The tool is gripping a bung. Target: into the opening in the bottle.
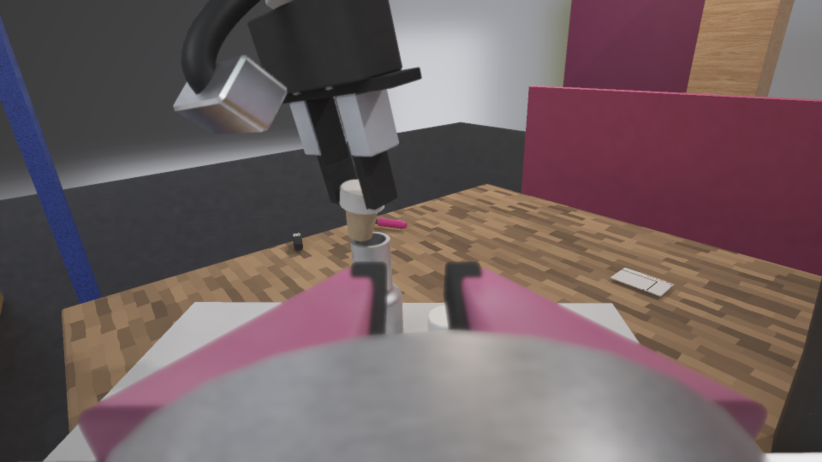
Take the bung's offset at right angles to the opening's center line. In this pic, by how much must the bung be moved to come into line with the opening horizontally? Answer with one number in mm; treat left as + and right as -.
-6.6 mm

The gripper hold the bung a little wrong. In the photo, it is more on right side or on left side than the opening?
Left side

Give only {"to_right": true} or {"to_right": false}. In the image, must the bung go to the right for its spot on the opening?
{"to_right": true}

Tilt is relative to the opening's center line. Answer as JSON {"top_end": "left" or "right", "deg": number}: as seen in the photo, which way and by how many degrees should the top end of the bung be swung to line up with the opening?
{"top_end": "left", "deg": 7.7}

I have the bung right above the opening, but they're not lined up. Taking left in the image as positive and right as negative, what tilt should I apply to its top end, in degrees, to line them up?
7.7°

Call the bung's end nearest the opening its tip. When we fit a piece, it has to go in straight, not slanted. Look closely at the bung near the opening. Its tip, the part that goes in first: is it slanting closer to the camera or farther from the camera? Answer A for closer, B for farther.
B

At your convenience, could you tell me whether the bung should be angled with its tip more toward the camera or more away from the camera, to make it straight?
Toward
